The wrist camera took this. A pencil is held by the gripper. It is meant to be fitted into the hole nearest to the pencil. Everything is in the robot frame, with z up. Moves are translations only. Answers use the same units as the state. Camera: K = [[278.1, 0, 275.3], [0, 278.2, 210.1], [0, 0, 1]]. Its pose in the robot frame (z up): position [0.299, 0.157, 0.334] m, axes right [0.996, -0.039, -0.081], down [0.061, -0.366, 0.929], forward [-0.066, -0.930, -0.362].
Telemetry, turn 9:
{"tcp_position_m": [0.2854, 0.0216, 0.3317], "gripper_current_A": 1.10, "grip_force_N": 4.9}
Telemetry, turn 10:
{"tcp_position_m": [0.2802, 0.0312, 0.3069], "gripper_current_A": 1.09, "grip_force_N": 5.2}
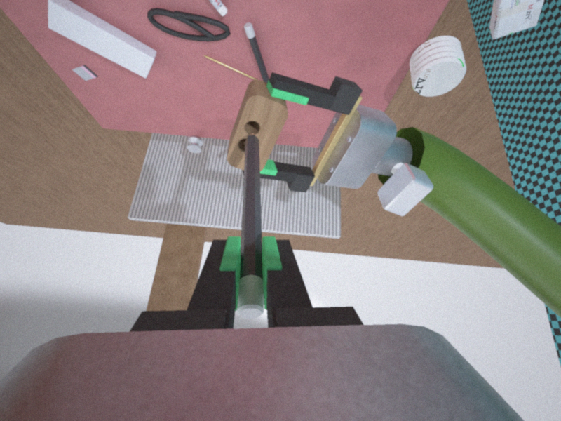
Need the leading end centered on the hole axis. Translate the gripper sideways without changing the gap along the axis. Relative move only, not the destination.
[0.0001, 0.0000, 0.0000]
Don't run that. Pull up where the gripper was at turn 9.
[0.2854, 0.0216, 0.3317]
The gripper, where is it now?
[0.2802, 0.0312, 0.3069]
